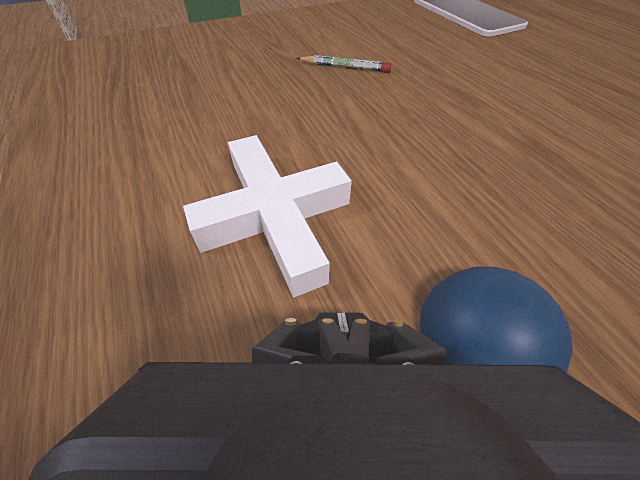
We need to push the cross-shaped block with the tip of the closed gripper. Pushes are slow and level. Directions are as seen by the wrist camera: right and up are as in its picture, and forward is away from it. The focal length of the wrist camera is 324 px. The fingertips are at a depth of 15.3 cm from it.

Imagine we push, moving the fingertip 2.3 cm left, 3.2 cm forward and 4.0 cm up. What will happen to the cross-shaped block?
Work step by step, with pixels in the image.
The push goes from (340, 336) to (297, 249).
In the image, it goes mostly up.
The center of mass is at (272, 204).
The push's line passes through the center of mass.
Pushing up, through the center of mass, slides it with almost no turn.
Answer: It slides along with almost no turn.
